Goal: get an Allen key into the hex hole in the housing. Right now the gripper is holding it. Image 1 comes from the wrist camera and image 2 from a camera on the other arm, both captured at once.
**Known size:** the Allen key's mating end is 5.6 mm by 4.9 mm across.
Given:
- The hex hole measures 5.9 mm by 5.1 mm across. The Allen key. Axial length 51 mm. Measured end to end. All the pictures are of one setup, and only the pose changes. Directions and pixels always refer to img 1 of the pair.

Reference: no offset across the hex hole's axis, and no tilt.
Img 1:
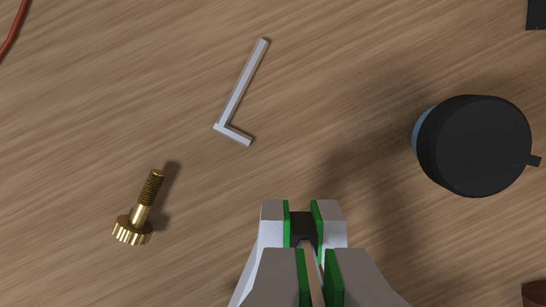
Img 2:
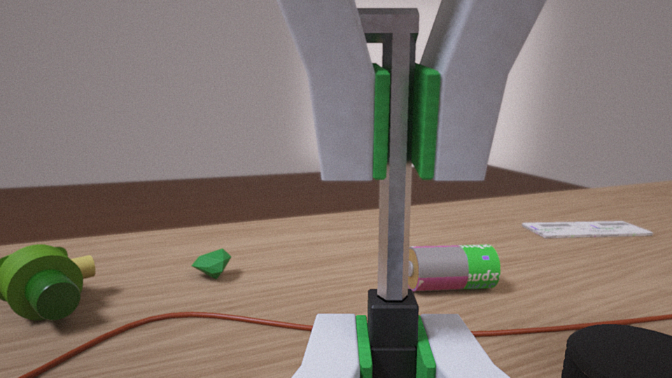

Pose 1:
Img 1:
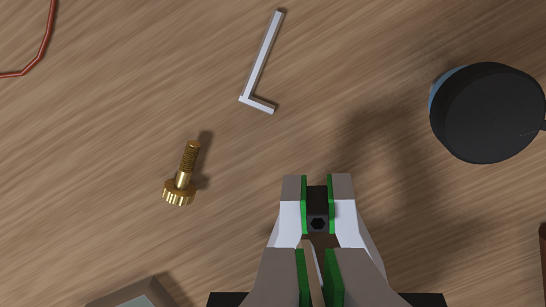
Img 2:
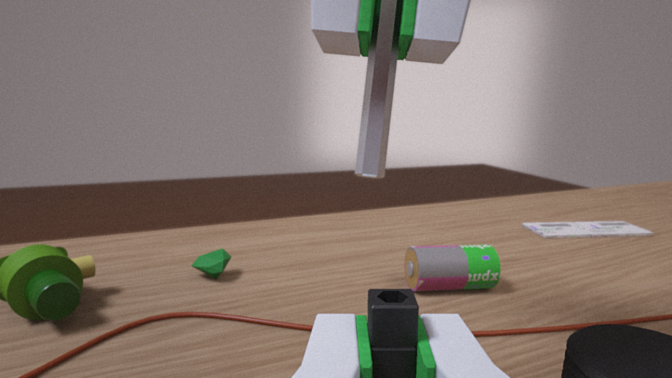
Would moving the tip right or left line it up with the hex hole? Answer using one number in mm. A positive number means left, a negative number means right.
-4.5
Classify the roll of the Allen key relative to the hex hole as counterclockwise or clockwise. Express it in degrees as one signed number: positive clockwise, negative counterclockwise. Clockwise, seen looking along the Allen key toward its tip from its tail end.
5
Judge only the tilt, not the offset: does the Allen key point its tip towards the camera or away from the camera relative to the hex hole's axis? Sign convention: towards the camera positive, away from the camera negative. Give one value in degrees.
-14
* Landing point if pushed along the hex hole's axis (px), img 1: (305, 210)
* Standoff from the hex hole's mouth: 21.6 mm

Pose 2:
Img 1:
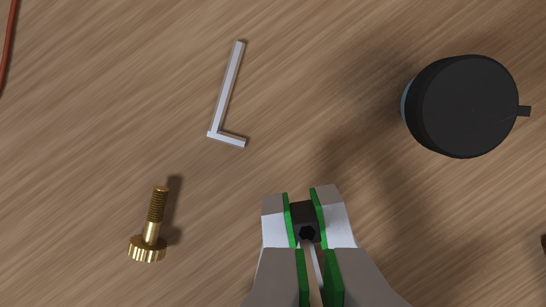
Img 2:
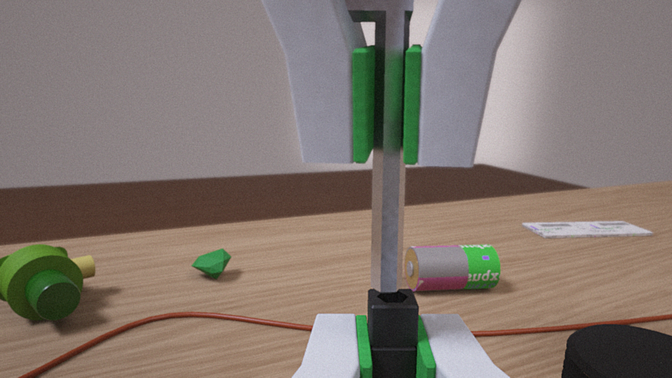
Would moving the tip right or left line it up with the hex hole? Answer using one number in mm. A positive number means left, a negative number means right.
-1.7
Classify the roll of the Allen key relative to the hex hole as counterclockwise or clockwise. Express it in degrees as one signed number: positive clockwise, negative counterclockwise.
-3
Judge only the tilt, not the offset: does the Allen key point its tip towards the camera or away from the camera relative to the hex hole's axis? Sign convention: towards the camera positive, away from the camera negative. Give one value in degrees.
0
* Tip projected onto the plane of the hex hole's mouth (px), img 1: (304, 242)
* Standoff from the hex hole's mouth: 3.1 mm
